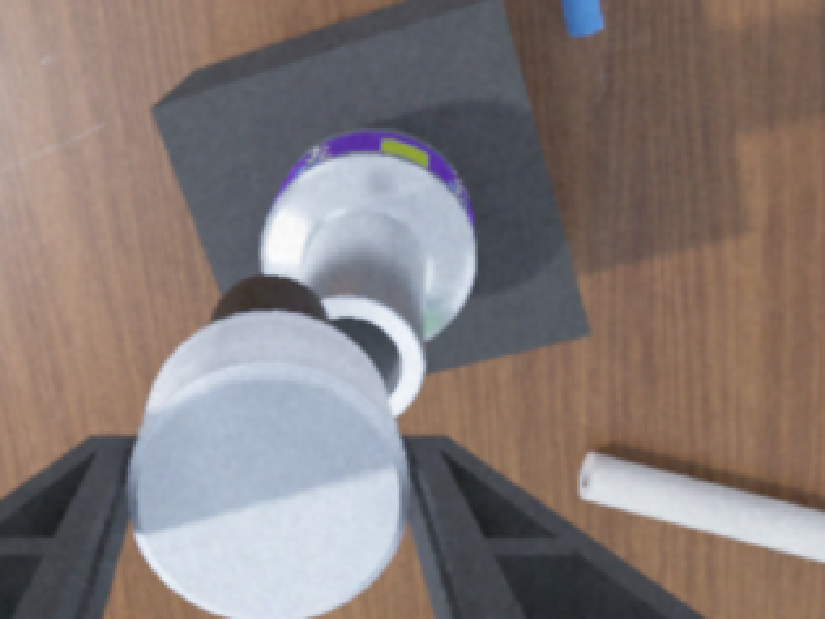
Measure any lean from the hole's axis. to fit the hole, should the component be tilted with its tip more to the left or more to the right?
right

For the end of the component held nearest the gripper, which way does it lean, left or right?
right

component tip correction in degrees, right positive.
7

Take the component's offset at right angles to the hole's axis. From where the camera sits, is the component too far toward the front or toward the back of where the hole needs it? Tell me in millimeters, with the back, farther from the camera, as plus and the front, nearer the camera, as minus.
-19 mm

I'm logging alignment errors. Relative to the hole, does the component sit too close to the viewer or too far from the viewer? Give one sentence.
It sits too close to the viewer.

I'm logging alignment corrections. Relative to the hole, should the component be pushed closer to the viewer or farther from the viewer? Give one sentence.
It should be pushed farther from the viewer.

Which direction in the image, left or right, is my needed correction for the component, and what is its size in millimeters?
Right, 12 mm

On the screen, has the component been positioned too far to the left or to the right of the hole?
It has been positioned too far to the left.

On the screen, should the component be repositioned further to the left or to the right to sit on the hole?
It should be repositioned further to the right.

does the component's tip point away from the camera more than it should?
yes
